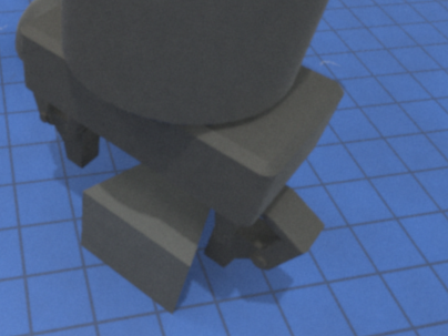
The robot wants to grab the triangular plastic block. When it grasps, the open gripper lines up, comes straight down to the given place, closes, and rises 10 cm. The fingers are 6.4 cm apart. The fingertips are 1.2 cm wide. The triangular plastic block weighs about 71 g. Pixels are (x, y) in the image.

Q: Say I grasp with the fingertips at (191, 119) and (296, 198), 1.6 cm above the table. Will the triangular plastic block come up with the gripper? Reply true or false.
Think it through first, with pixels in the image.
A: Way in: clear.
The fingers overlap it by 2.3 cm from their tips.
Width at the pads: 0.4 cm
Once gripped, the pads press on it about 15° from head-on.
Weight: about 71 g
Center of mass: (168, 212), 5.1 cm horizontally from the middle of where it's gripped
The pads can hold that.
Answer: true
